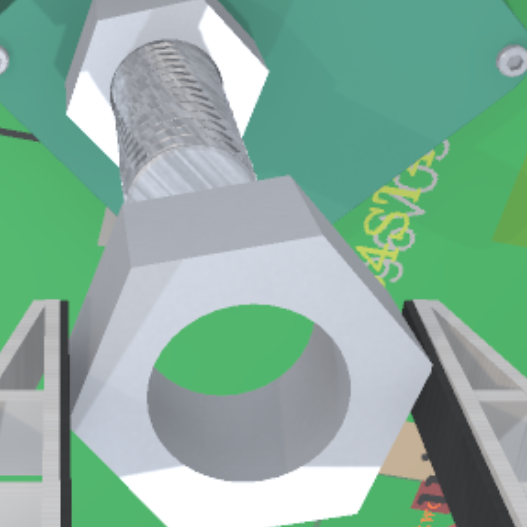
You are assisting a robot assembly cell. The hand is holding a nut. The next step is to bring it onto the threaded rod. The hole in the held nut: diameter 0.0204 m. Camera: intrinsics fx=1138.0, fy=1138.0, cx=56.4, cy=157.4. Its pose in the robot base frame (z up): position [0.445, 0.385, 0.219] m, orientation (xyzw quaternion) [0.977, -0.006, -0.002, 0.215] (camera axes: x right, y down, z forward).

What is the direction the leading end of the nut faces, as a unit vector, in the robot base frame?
[0.00, -0.10, -1.00]
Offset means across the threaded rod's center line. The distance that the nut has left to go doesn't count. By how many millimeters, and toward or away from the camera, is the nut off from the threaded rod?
4.0 mm toward the camera.
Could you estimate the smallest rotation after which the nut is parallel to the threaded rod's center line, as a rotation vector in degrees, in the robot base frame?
[6, 0, 0]
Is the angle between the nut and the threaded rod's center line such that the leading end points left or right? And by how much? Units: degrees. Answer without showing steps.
Left, 1°
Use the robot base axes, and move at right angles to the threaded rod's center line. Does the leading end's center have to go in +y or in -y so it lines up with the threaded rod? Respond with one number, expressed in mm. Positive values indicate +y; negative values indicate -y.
-4.0
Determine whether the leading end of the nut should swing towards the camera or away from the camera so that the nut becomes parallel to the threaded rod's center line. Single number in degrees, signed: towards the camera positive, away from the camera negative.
5
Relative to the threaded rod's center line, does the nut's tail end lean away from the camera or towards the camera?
Towards
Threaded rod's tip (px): (193, 207)
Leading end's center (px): (225, 317)
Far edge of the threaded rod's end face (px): (205, 260)
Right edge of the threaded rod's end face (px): (255, 193)
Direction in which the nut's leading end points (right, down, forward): [0.00, -0.33, 0.94]
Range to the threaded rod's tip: 16.5 cm
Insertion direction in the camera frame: [0.00, -0.42, 0.91]
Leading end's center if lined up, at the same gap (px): (225, 347)
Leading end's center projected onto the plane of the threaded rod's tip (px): (192, 182)
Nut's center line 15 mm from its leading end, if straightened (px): (244, 397)
